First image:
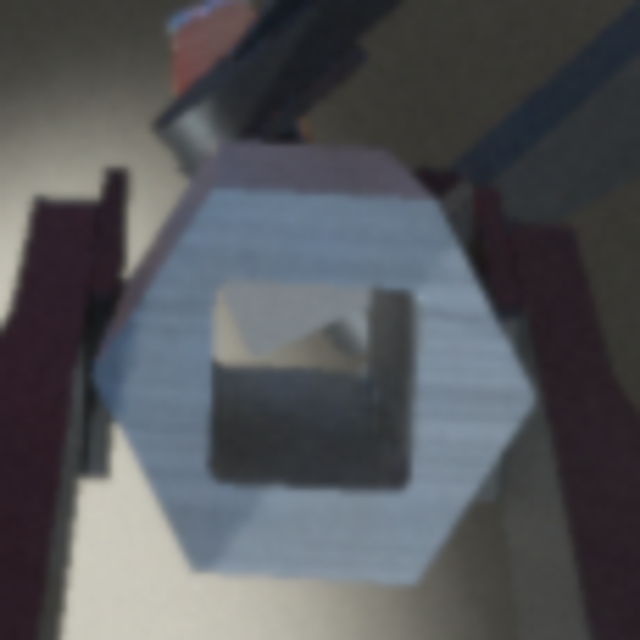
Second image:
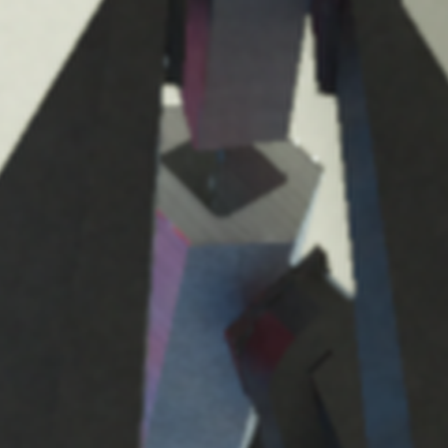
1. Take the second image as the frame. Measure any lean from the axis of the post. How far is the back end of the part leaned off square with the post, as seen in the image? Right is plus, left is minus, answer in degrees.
-4°
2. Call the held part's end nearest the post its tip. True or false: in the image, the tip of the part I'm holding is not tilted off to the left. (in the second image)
True
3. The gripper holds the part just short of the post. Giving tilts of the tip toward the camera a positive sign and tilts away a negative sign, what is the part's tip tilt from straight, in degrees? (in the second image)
-2°
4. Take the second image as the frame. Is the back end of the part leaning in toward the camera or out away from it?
toward
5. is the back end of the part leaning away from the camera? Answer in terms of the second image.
no
